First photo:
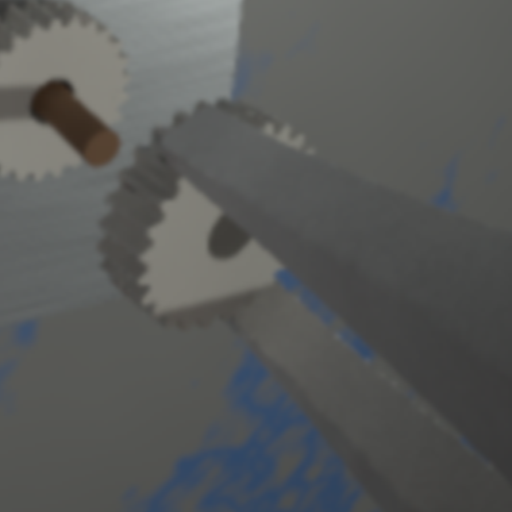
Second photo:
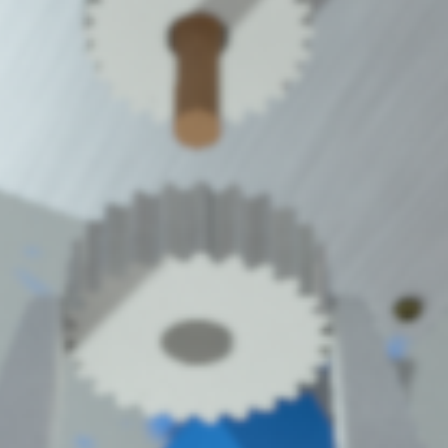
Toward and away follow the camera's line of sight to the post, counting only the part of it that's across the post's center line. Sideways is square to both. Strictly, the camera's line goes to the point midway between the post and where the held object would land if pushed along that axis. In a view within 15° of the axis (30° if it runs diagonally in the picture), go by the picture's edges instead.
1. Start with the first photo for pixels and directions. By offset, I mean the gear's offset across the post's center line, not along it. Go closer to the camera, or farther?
Closer.

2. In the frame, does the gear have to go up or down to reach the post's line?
It has to go down in the frame.

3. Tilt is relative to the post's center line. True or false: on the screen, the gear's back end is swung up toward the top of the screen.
True
